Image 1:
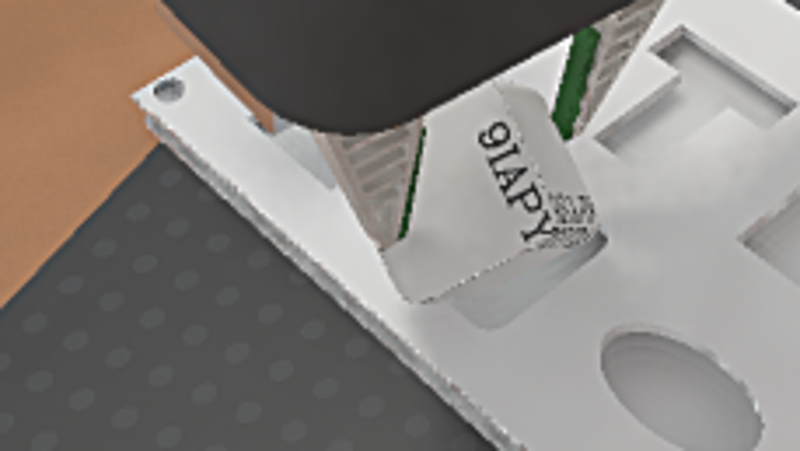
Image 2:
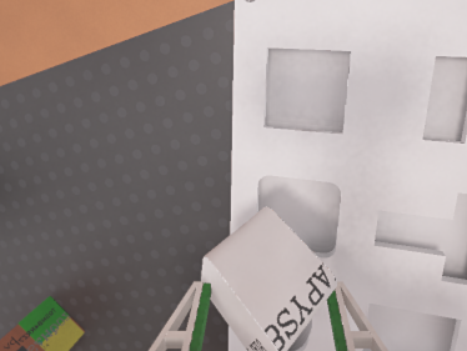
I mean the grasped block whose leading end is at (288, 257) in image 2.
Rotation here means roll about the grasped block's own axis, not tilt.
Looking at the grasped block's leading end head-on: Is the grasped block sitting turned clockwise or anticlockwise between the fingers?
Anticlockwise
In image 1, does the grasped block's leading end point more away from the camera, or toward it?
Away
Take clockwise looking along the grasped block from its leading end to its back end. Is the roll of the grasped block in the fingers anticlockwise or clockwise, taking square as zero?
Anticlockwise
